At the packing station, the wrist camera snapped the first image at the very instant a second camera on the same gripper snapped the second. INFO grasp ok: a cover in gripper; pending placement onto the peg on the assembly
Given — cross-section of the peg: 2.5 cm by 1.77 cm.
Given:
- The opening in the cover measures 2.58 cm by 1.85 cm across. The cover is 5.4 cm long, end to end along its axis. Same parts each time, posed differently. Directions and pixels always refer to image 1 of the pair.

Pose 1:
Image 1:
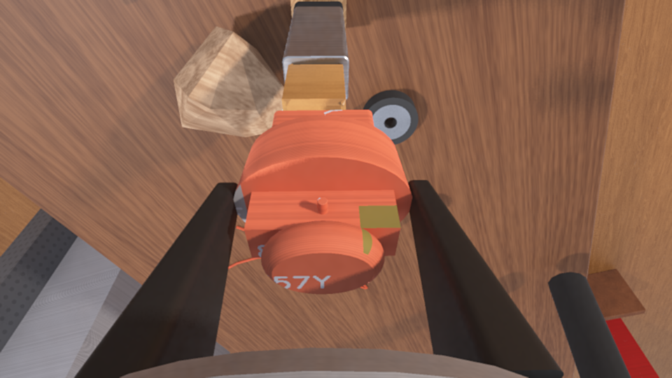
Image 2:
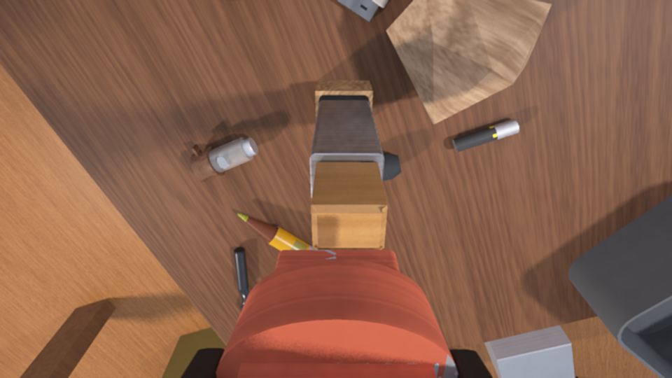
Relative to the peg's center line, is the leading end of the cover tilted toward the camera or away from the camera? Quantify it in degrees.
toward, 3°
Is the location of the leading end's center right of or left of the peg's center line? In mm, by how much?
right, 4 mm
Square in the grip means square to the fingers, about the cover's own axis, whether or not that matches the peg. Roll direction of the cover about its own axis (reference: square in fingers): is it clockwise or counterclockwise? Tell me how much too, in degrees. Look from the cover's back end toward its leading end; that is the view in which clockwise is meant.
0°
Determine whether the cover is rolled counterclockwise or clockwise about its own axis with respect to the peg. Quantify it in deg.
0°

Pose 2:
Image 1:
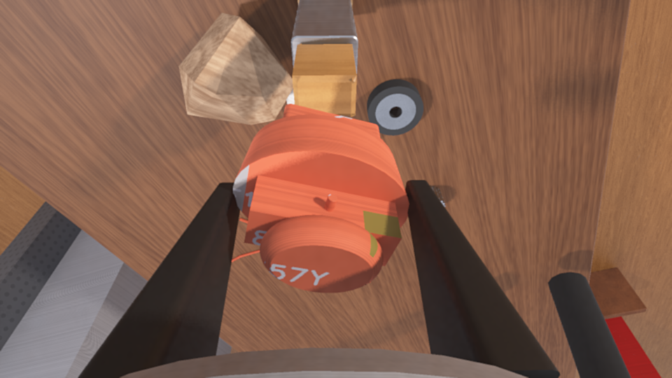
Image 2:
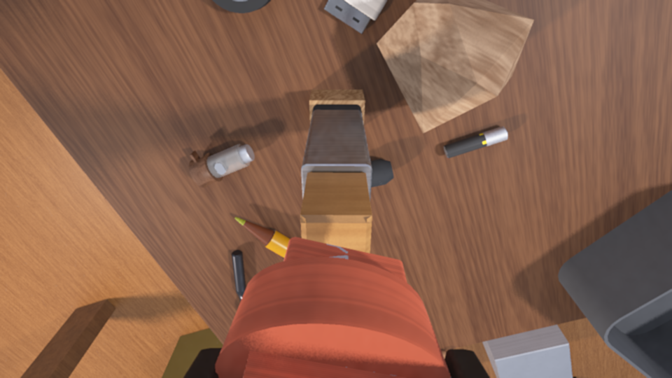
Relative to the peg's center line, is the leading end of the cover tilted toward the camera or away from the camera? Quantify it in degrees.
0°
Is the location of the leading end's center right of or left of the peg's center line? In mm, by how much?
0 mm
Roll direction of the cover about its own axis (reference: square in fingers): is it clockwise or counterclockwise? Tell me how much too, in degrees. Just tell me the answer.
clockwise, 16°
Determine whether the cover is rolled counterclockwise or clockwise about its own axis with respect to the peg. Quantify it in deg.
clockwise, 16°

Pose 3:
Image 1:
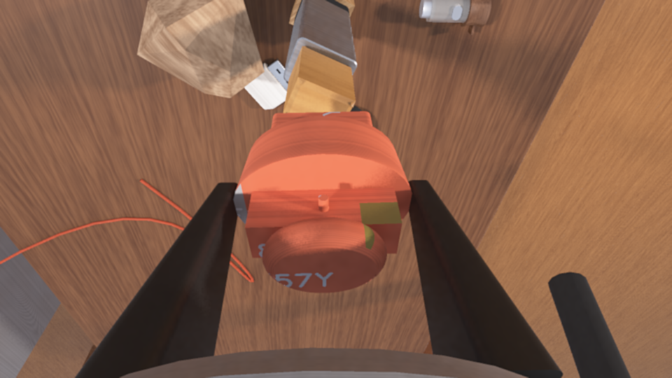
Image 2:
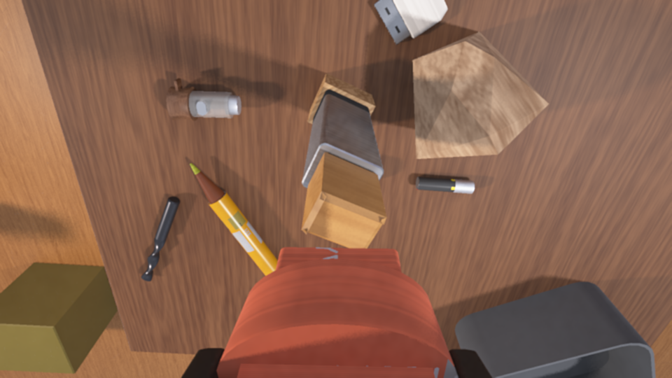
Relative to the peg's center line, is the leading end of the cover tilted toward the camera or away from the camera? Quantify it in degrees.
toward, 1°
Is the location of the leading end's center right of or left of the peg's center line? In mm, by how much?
right, 2 mm
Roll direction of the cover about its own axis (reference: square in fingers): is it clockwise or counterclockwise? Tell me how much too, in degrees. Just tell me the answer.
0°
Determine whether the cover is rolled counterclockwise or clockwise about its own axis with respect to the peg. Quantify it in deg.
counterclockwise, 25°

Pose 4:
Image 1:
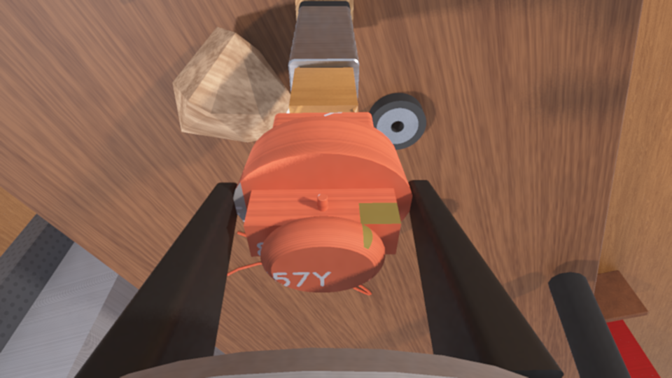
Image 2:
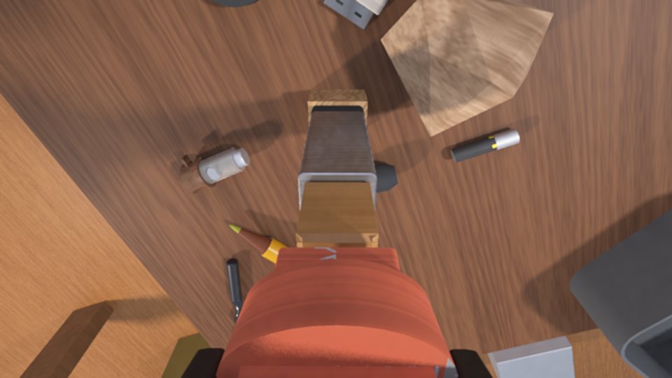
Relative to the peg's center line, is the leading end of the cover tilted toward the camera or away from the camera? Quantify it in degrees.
0°
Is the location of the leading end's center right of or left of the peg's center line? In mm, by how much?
0 mm
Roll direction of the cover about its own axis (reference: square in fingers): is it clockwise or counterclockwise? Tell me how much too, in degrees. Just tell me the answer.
0°
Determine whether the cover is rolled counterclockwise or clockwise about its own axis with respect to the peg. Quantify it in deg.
0°

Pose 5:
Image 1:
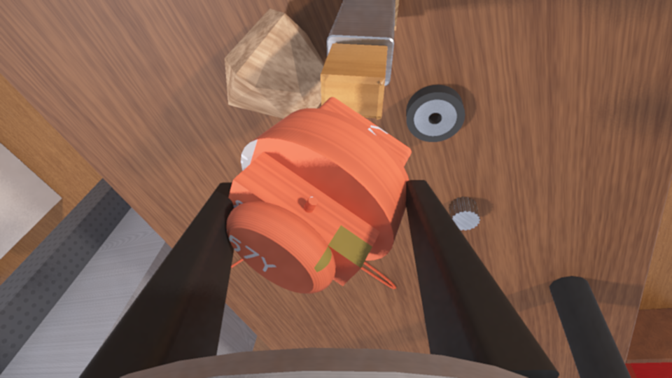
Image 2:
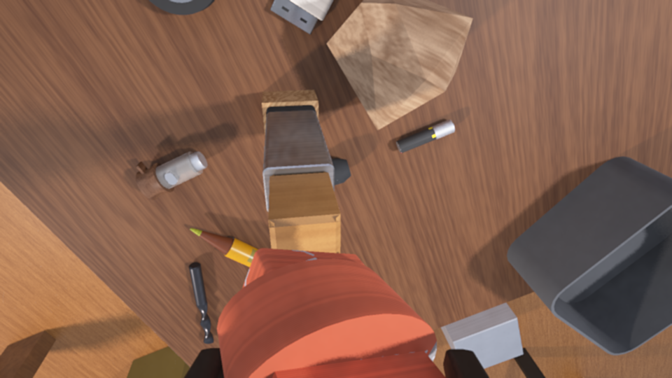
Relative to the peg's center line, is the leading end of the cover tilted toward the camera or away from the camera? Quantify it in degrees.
toward, 2°
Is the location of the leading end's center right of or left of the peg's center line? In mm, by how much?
right, 5 mm
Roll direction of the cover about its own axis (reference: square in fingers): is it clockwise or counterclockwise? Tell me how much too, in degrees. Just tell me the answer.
clockwise, 24°
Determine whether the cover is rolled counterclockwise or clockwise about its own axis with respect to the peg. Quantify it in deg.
clockwise, 24°
